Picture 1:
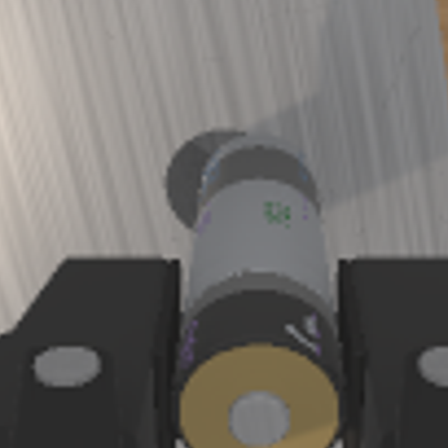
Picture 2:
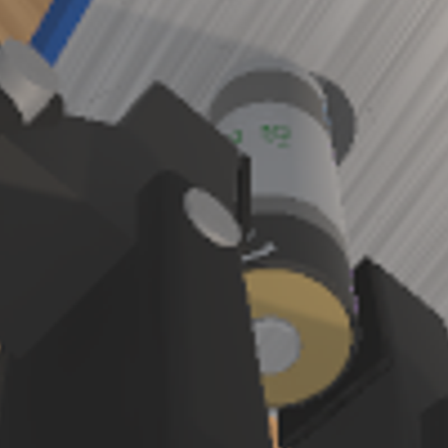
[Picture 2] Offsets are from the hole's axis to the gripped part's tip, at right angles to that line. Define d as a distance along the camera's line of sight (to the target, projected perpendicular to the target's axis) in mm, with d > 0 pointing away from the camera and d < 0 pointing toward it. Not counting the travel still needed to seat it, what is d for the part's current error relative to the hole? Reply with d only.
-2.8
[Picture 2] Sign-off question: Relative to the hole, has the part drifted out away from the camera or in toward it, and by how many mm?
In toward the camera, 2.8 mm
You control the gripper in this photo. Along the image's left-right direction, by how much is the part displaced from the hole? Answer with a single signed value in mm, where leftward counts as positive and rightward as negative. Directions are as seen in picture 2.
+3.3 mm
